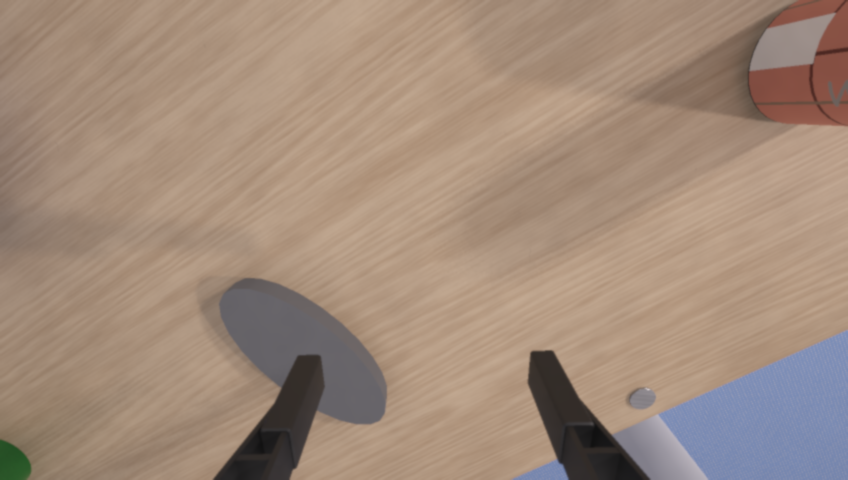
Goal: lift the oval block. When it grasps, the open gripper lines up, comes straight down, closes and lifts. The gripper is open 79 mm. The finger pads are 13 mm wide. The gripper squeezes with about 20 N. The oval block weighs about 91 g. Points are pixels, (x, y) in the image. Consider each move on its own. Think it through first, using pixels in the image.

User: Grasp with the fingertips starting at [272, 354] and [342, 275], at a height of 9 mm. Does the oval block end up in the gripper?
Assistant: Way in: a finger hits the oval block at [270, 374].
Answer: No

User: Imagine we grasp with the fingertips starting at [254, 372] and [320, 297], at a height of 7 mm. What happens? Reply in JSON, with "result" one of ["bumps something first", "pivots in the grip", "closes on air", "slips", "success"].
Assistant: Way in: clear.
The fingers overlap it by 9 mm from their tips.
Width at the pads: 56 mm
Once gripped, the pads press on it about 5° from head-on.
Weight: about 91 g
Center of mass: [310, 354], 21 mm horizontally from the middle of where it's gripped
The pads can hold that.
Answer: {"result": "success"}

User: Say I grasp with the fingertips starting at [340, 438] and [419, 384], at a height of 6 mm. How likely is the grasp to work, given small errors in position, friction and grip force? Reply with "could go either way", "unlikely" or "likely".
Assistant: Way in: clear.
The fingers overlap it by 10 mm from their tips.
They meet a corner or a slope.
That's too steep for friction to hold.
Answer: unlikely

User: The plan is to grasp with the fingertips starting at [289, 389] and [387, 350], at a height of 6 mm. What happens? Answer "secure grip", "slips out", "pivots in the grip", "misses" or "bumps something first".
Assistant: Way in: clear.
The fingers overlap it by 10 mm from their tips.
Width at the pads: 61 mm
Once gripped, the pads press on it about 10° from head-on.
Weight: about 91 g
Center of mass: [310, 354], 22 mm horizontally from the middle of where it's gripped
The pads can hold that.
Answer: secure grip

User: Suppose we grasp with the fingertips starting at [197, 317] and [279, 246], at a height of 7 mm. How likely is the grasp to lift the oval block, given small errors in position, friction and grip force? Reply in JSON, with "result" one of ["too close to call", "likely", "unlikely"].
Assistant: Way in: clear.
The fingers overlap it by 9 mm from their tips.
They meet a corner or a slope.
That's too steep for friction to hold.
Answer: {"result": "unlikely"}
